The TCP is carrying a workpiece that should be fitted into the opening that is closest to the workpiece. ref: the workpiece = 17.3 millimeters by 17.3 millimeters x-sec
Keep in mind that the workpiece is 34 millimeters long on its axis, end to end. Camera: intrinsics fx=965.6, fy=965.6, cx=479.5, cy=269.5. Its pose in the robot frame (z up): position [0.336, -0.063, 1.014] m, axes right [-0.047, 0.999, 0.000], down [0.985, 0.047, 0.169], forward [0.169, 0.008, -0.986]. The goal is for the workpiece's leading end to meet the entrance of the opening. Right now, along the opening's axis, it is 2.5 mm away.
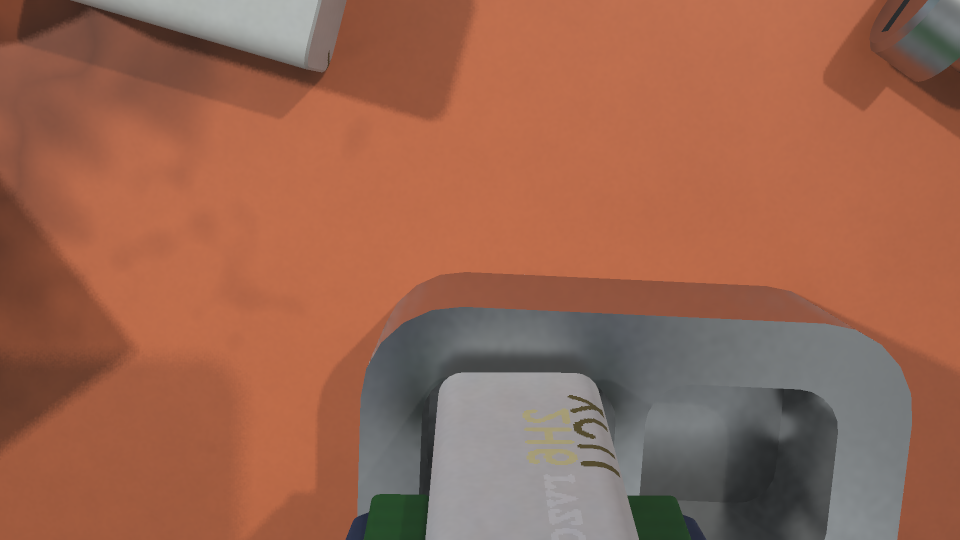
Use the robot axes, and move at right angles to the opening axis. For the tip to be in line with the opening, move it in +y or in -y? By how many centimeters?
0.01 cm +y

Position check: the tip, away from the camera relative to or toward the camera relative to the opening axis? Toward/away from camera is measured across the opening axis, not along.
toward

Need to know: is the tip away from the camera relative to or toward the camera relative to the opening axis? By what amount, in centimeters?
0.40 cm toward

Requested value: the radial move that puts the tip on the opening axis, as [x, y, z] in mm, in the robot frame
[4.0, 0.1, 0.0]

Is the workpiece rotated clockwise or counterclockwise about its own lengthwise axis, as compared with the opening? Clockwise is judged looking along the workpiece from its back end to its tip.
counterclockwise

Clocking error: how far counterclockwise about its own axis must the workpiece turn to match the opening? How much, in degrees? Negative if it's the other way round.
-2

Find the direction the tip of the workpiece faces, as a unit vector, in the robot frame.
[-0.15, -0.01, -0.99]

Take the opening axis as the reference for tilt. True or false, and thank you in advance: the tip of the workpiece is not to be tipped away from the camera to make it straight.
False

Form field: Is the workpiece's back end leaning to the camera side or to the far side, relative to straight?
The back end leans 9° to the far side.

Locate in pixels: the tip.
(517, 443)

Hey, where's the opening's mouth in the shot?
(516, 469)

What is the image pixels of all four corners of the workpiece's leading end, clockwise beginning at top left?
(438, 370), (600, 371), (593, 512), (439, 511)

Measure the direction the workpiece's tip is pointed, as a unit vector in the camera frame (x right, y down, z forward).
[0.00, -0.32, 0.95]

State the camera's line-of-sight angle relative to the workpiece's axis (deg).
29

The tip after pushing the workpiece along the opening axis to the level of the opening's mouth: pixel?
(516, 435)

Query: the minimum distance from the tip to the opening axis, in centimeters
0.40
